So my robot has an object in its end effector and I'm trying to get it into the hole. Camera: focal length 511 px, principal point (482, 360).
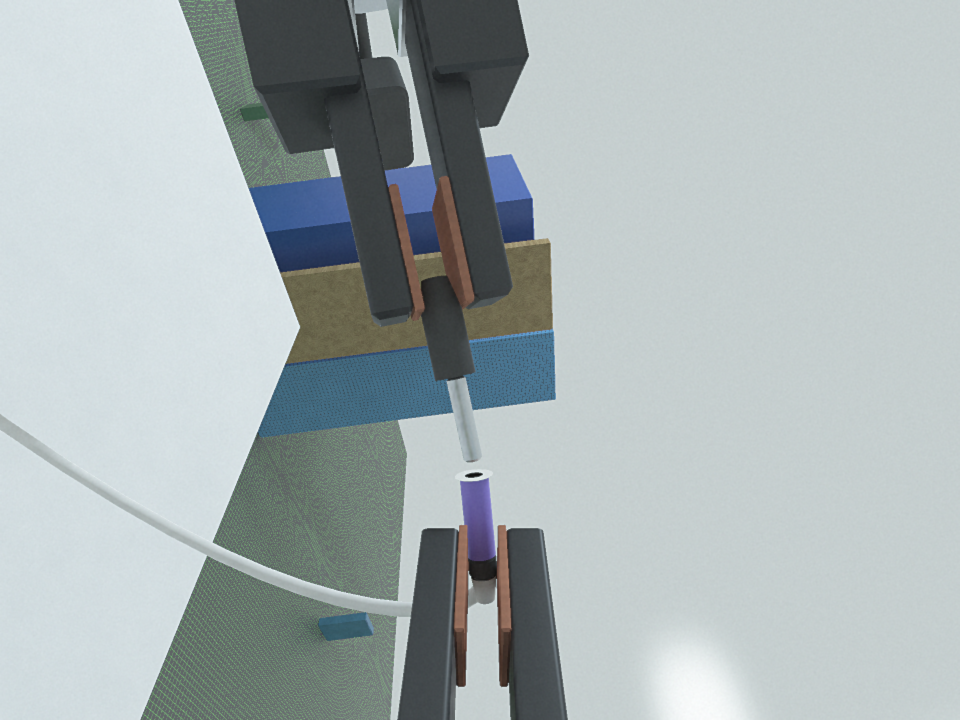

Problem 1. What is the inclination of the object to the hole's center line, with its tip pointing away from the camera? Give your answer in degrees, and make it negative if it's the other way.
-3
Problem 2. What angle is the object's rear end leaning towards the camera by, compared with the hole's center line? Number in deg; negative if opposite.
-3
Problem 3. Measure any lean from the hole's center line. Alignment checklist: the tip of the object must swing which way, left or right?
left
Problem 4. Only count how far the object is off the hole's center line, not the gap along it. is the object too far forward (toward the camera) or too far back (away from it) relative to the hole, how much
too far forward, 11 mm
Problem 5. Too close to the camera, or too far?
Too close.
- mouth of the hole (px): (473, 475)
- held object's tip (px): (473, 460)
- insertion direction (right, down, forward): [0.09, 0.99, 0.08]
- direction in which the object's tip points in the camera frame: [0.21, 0.98, 0.03]
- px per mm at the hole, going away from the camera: 1.3
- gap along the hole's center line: 7 mm
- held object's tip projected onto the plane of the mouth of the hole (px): (476, 491)
